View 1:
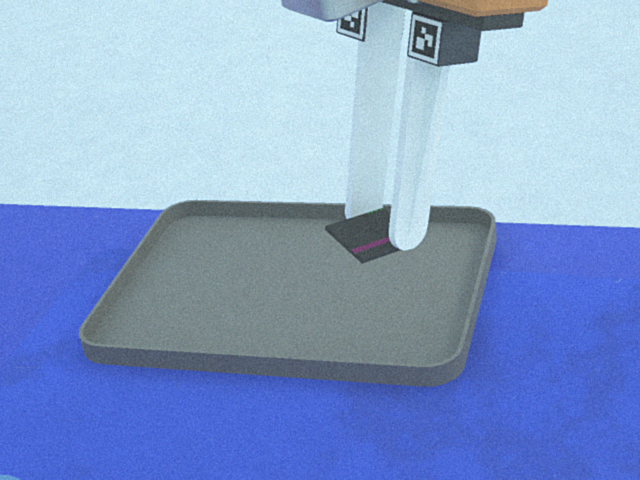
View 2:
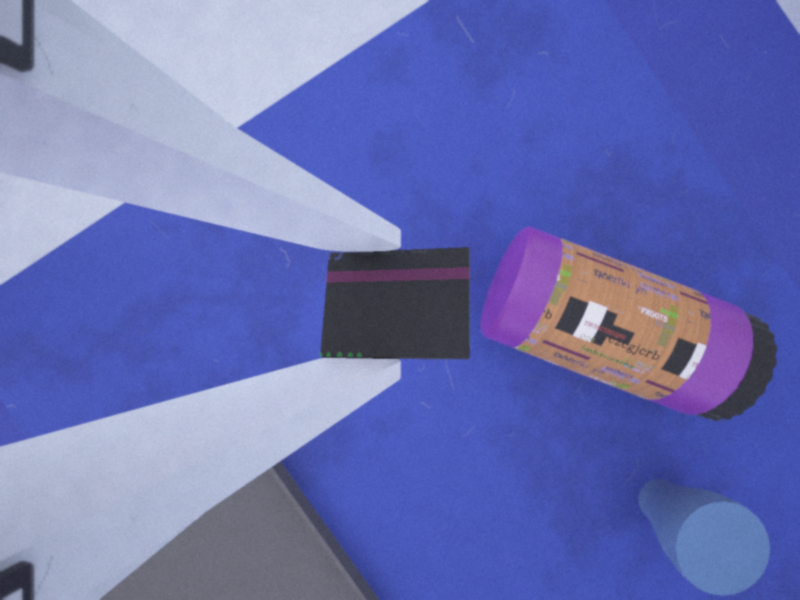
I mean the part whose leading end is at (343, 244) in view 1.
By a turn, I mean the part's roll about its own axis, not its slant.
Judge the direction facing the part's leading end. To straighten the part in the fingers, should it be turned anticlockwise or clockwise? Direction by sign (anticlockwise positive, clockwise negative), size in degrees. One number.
16

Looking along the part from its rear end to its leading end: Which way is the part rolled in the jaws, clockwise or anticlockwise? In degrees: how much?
Anticlockwise, 16°
